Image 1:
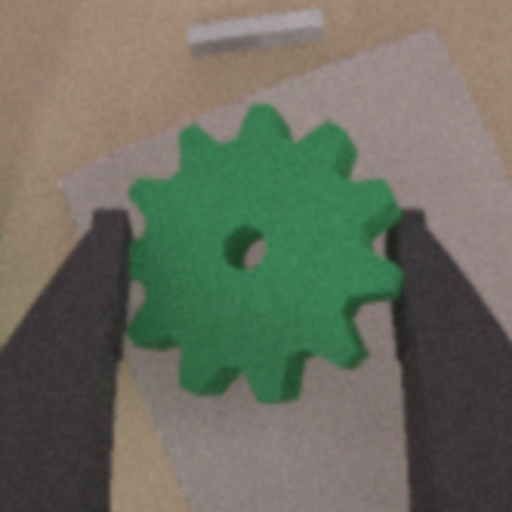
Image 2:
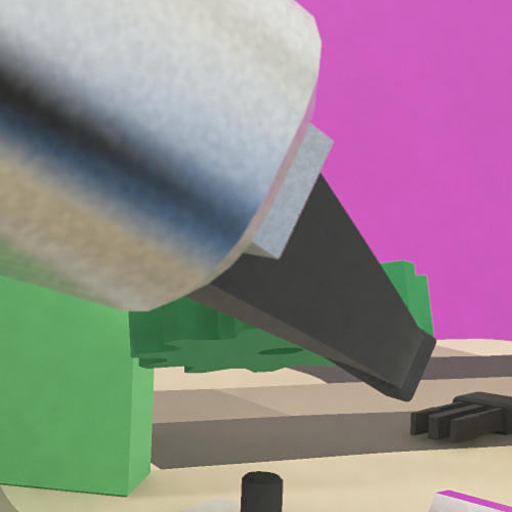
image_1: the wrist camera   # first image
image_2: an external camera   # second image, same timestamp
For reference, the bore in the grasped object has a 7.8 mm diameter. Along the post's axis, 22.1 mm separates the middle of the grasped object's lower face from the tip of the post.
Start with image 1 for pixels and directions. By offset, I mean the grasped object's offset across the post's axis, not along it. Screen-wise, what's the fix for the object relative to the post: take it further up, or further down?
Take it further down on the screen.
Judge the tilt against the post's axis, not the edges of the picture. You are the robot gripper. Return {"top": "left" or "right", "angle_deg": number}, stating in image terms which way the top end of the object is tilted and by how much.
{"top": "left", "angle_deg": 17}
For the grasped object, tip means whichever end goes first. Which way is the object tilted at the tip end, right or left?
Right
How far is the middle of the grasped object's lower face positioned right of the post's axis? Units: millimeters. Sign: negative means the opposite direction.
2
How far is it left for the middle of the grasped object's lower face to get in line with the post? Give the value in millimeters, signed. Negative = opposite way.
2
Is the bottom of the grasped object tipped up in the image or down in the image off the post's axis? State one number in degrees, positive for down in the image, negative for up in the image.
4
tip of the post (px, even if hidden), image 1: (260, 280)
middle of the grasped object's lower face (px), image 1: (265, 260)
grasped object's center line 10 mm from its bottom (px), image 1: (246, 248)
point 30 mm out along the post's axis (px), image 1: (254, 264)
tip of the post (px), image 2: (262, 475)
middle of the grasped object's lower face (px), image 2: (280, 351)
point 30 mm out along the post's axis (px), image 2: (269, 305)
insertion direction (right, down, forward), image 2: [-0.04, 1.00, 0.02]
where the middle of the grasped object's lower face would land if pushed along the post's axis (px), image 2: (275, 476)
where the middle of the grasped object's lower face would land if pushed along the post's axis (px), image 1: (268, 272)
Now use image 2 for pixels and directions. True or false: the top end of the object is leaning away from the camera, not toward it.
True
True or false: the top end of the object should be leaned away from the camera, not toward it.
False
